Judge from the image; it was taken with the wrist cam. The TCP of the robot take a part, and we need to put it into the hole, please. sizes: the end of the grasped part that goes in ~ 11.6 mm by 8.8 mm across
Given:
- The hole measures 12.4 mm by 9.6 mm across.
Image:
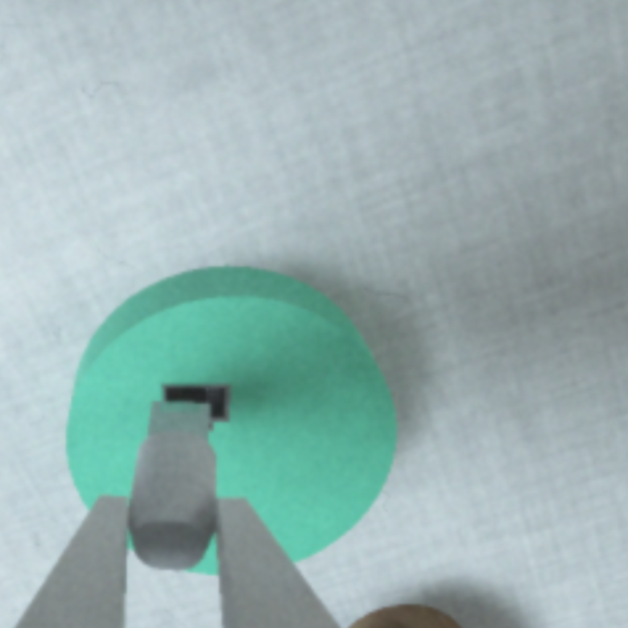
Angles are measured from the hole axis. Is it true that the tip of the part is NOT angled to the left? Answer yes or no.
yes
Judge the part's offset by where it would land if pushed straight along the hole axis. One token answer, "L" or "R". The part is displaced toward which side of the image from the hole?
L
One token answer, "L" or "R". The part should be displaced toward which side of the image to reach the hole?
R
